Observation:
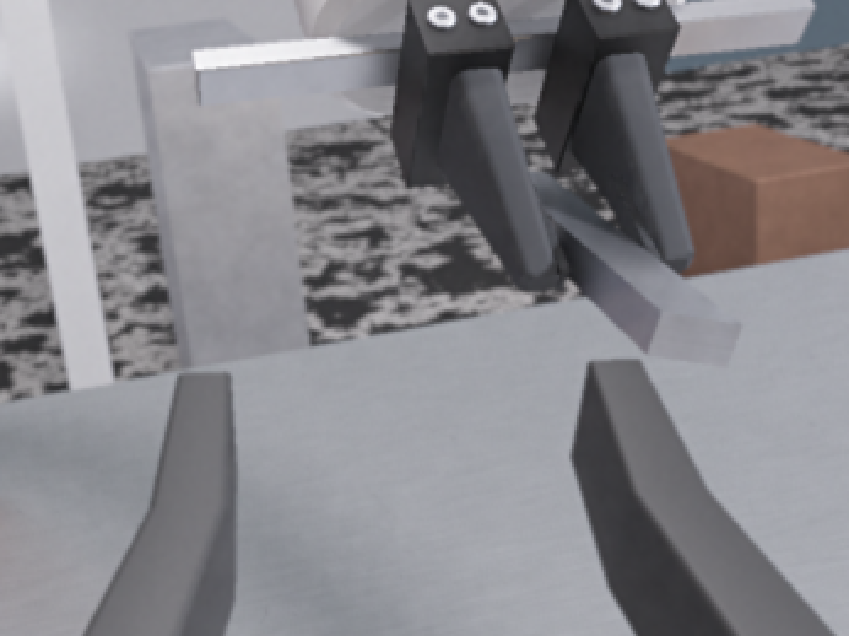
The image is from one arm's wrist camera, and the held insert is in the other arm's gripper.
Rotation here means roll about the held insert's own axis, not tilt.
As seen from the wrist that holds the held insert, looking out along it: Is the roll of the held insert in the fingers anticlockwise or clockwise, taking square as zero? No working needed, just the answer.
Anticlockwise

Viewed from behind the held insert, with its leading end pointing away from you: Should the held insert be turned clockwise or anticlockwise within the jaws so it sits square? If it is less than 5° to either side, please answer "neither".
Clockwise
